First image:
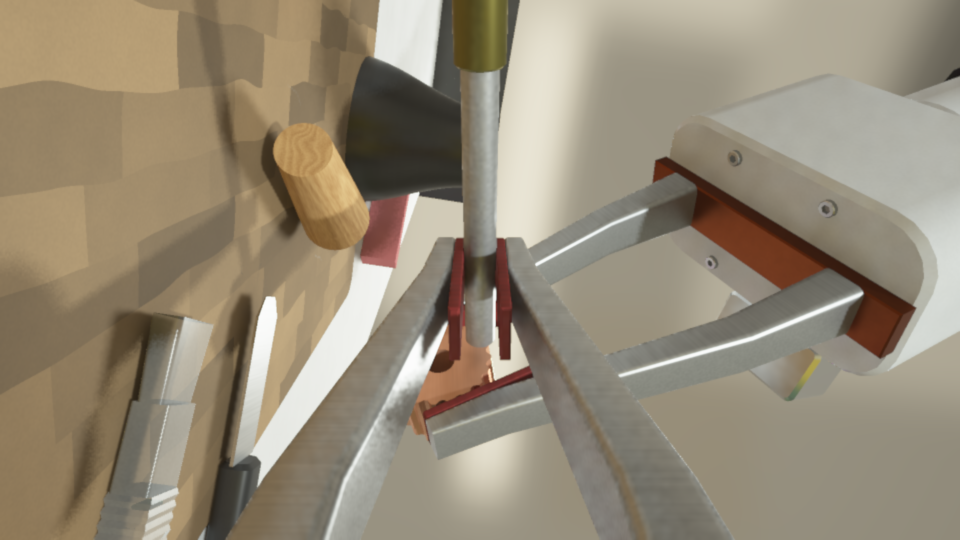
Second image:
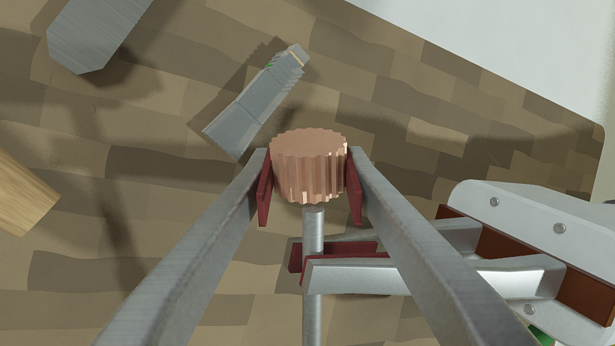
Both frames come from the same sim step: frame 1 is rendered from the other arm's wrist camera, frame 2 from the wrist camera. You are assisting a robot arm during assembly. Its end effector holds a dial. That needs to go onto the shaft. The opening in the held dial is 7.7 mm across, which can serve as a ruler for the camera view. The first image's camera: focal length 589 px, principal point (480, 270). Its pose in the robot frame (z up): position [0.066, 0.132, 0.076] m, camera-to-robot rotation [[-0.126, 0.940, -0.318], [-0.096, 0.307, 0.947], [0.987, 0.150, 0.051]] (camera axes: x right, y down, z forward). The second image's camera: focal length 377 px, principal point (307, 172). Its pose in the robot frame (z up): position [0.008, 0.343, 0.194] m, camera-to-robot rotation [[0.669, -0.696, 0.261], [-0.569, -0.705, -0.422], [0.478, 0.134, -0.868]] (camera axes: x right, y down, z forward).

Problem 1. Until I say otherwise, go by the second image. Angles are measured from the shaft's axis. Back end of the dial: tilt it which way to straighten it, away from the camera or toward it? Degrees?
Away from the camera, 9.1°

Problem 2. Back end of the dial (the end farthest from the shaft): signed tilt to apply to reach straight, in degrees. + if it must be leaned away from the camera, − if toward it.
9.1°

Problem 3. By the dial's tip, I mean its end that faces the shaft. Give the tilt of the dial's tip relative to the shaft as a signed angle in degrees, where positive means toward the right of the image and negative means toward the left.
+2.6°

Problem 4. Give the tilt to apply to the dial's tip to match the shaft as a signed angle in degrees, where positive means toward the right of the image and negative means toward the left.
-2.6°

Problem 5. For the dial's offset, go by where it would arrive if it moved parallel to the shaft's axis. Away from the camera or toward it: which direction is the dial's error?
Away from the camera.
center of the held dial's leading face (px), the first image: (439, 360)
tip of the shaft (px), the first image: (480, 337)
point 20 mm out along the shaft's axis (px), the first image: (480, 392)
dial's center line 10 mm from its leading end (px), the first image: (445, 384)
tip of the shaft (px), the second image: (313, 208)
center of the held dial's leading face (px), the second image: (309, 184)
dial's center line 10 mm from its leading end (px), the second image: (308, 159)
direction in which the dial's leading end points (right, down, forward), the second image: [0.04, 0.89, 0.46]
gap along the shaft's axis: 5 mm
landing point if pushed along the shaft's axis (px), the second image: (309, 196)
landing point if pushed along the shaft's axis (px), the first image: (439, 347)
